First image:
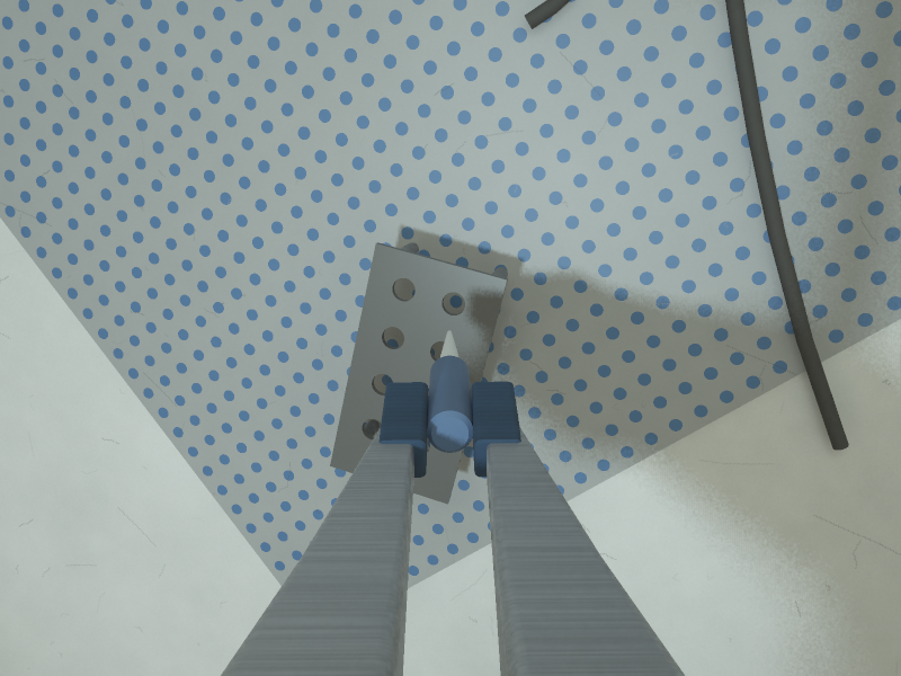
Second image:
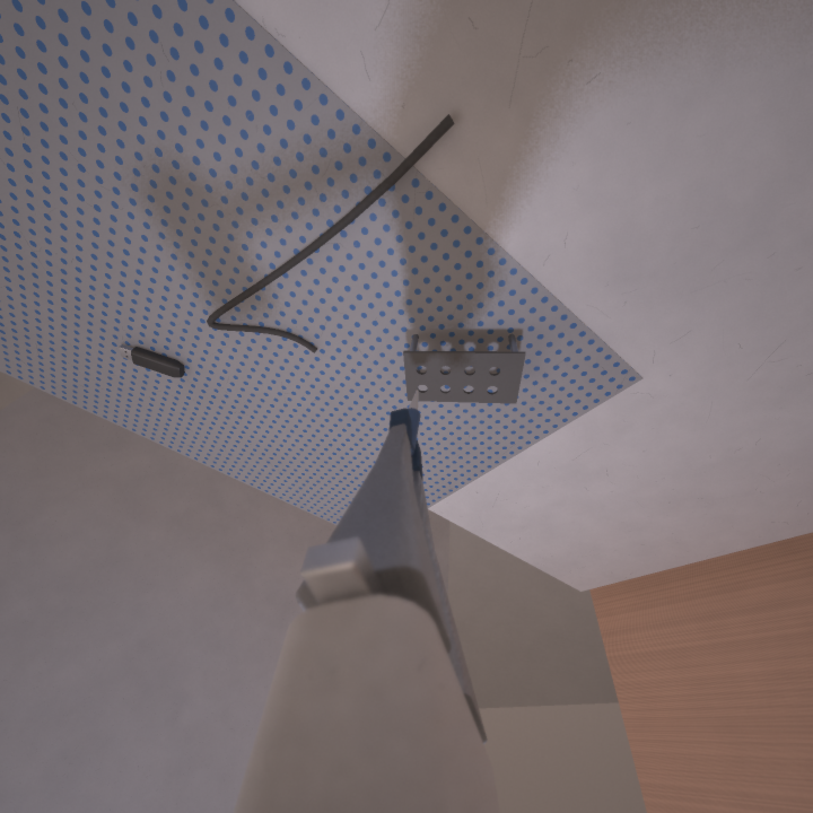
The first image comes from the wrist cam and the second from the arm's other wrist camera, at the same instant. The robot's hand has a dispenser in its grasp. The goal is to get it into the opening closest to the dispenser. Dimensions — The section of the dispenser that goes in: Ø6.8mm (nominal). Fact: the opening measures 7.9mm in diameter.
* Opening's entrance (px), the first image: (453, 304)
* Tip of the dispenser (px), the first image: (449, 332)
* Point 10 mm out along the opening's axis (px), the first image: (446, 310)
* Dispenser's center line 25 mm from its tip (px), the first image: (449, 363)
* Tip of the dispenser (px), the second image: (417, 390)
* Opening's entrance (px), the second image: (421, 370)
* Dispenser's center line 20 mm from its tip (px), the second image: (414, 405)
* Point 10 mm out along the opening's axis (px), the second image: (420, 378)
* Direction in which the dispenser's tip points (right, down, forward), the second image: [0.12, -0.48, 0.87]
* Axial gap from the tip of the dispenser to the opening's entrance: 31 mm
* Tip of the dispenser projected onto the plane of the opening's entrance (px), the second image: (421, 363)
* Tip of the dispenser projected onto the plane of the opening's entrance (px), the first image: (469, 308)

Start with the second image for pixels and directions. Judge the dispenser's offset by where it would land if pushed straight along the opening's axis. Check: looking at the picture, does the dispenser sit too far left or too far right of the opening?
Too far left

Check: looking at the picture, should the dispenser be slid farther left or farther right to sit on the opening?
Farther right

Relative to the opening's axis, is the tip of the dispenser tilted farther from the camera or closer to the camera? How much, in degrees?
13° farther

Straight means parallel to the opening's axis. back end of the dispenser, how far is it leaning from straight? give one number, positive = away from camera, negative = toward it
-13°

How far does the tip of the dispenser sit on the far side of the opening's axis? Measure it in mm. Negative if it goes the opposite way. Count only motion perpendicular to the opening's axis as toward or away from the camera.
-5

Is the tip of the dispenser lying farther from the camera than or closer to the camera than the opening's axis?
Closer

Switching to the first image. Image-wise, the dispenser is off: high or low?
Low

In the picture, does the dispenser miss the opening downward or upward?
It misses downward in the picture.
